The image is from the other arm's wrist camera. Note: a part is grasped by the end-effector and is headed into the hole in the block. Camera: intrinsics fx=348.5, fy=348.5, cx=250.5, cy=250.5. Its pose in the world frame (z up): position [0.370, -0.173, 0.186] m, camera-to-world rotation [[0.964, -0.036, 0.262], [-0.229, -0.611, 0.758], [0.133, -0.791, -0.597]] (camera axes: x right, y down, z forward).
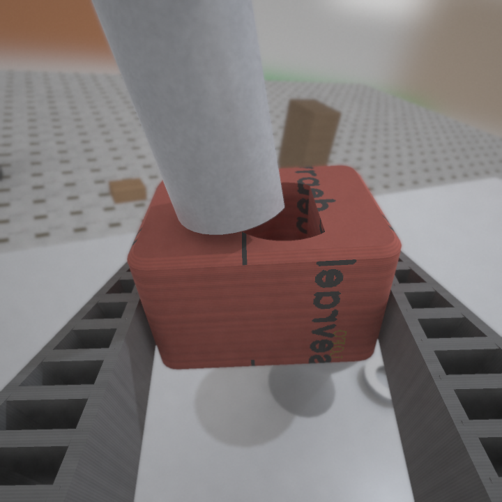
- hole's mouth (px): (283, 207)
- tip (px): (233, 198)
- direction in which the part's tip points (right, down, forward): [0.19, 0.76, 0.63]
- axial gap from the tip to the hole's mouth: 4 mm
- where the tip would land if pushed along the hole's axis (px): (235, 216)
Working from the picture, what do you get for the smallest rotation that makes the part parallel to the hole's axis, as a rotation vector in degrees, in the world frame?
[0, 8, 0]
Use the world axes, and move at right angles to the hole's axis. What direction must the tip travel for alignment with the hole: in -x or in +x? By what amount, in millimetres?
10 mm +x
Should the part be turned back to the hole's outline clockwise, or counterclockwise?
clockwise
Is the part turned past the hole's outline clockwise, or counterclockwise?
counterclockwise
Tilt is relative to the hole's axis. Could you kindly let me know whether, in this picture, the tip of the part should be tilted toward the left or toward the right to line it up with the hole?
The tip should be tilted toward the left.
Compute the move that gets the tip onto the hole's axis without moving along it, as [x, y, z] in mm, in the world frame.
[10.4, 0.1, 1.9]
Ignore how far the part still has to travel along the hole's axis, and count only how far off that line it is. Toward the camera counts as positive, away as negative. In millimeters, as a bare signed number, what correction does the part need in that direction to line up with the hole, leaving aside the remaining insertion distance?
-3
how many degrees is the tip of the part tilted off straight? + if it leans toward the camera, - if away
-2.2°
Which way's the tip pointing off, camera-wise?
Away from the camera.
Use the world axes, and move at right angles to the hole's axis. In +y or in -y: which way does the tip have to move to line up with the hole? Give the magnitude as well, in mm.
0 mm
